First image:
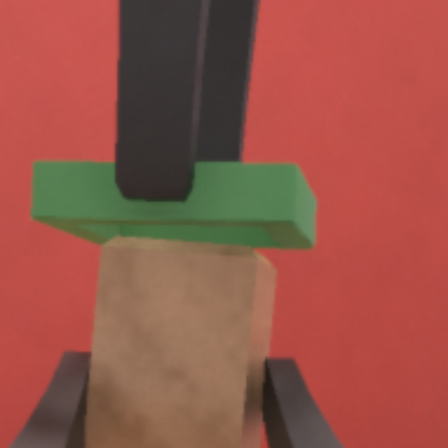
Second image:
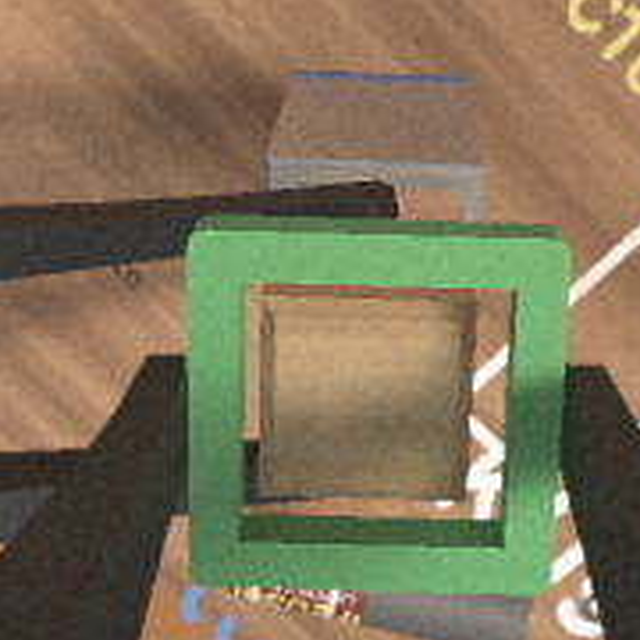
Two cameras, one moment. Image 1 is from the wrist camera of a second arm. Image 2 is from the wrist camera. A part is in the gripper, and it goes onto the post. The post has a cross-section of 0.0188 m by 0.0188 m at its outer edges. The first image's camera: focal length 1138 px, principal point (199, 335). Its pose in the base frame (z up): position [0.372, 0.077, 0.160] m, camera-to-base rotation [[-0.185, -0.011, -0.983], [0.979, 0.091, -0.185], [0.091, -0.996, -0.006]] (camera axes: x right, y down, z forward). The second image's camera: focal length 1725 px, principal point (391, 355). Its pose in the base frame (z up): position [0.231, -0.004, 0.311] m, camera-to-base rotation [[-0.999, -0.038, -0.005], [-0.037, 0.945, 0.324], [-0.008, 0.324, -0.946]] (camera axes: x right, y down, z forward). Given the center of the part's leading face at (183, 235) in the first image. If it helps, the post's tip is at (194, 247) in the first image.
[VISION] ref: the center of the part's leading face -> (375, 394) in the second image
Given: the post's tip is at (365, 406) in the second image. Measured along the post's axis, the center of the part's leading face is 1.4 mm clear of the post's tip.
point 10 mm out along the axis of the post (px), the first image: (201, 167)
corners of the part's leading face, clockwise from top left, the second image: (195, 213), (563, 223), (544, 565), (196, 556)
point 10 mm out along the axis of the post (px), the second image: (363, 449)
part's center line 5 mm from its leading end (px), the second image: (374, 412)
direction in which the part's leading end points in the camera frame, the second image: [-0.01, -0.27, 0.96]
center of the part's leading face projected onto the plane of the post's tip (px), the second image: (375, 389)
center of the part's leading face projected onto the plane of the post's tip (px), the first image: (182, 246)

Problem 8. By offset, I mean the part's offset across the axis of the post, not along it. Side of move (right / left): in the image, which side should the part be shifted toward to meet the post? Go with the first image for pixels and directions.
Right

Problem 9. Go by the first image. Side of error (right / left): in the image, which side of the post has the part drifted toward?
Left

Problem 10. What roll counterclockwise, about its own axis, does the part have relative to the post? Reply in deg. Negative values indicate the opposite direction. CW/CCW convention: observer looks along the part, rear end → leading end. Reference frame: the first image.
0

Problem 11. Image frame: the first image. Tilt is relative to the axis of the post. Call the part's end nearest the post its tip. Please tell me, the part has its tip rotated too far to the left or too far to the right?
Too far to the right.

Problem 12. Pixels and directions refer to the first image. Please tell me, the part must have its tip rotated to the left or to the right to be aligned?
To the left.

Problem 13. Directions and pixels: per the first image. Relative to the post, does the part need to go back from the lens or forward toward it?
Forward toward the lens, 1.1 mm.

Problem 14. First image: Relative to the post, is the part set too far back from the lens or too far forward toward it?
Too far back from the lens, 1.1 mm.

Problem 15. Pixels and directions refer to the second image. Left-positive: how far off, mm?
-0.8 mm
